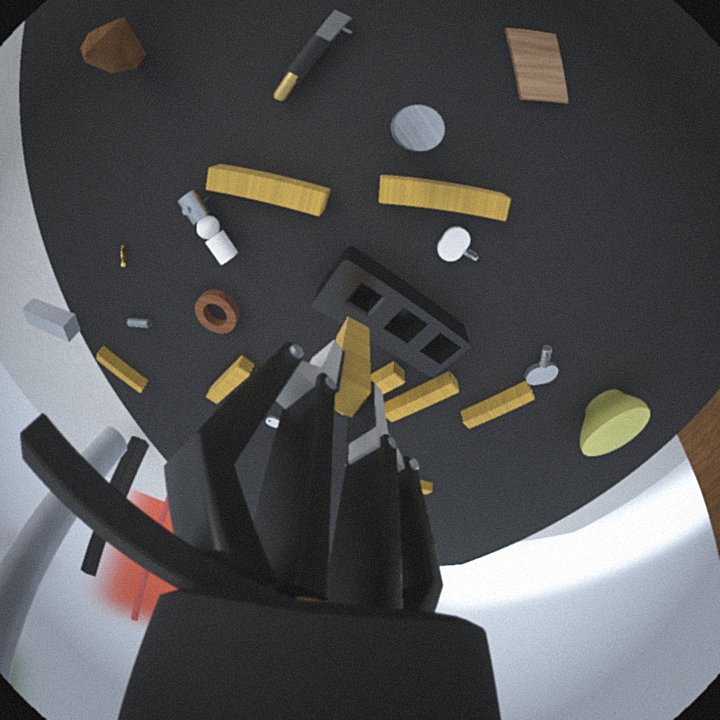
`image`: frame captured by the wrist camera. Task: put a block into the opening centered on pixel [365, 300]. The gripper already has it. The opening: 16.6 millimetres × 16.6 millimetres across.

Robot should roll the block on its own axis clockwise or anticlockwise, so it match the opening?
clockwise

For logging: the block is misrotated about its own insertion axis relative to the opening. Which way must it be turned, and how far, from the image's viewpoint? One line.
clockwise 6 degrees

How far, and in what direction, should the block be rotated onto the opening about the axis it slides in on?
6 degrees clockwise

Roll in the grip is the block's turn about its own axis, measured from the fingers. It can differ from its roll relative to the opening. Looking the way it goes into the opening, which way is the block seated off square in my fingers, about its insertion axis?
Counterclockwise

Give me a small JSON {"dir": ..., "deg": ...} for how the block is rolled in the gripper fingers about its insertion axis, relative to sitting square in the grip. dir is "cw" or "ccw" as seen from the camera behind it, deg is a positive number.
{"dir": "ccw", "deg": 20}

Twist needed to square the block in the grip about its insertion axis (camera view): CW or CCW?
CW

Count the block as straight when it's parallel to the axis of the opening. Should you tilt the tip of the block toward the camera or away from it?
toward

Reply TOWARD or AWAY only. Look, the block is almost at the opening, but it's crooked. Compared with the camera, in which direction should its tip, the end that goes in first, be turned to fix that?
TOWARD

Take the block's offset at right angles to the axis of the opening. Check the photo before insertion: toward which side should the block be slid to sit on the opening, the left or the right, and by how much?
The right, 5.2 mm

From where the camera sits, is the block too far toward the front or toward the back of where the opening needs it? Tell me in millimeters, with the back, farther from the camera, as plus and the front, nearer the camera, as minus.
+14.5 mm
